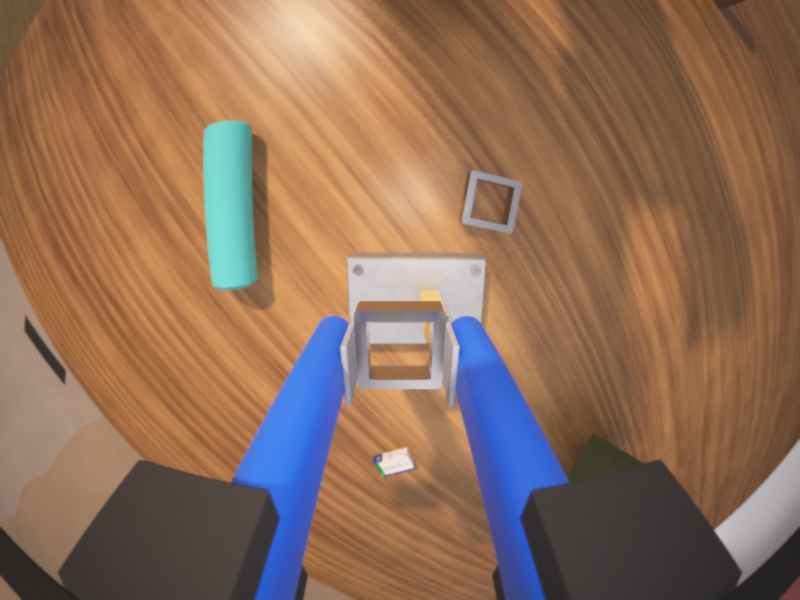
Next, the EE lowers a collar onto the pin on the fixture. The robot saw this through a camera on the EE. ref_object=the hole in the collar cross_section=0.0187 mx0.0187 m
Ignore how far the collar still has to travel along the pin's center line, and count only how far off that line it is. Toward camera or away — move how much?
5.2 mm away from the camera.
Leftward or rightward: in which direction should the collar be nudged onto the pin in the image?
Rightward
